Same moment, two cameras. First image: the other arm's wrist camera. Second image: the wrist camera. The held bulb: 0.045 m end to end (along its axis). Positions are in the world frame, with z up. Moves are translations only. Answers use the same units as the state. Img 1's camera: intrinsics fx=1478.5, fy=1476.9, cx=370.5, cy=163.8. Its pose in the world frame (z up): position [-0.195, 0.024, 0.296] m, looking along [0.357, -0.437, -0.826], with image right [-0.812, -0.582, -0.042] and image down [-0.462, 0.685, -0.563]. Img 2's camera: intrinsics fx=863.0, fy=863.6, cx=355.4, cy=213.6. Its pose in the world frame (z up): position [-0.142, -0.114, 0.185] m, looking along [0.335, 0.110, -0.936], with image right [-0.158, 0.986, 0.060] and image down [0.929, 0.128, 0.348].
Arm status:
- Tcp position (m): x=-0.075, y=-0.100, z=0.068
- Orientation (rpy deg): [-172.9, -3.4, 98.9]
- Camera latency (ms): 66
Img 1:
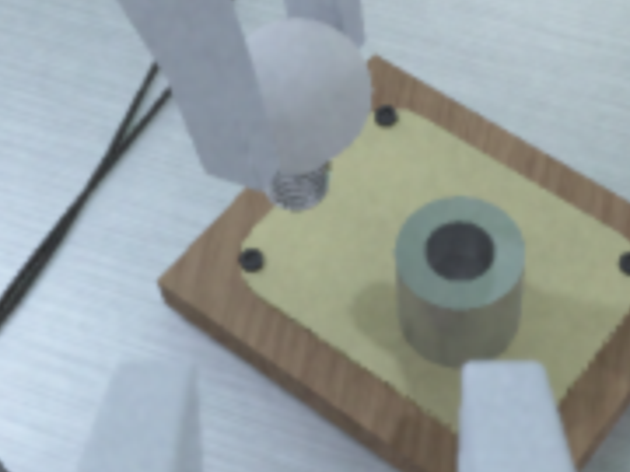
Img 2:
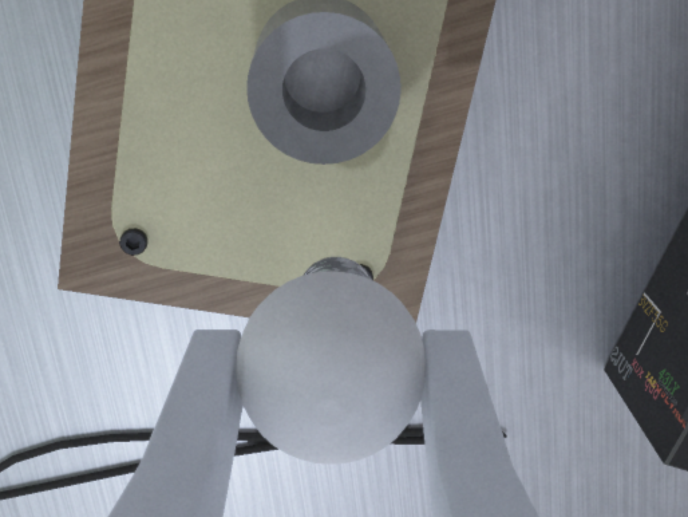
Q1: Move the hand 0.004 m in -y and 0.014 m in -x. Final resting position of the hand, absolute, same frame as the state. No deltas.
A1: x=-0.089, y=-0.104, z=0.068
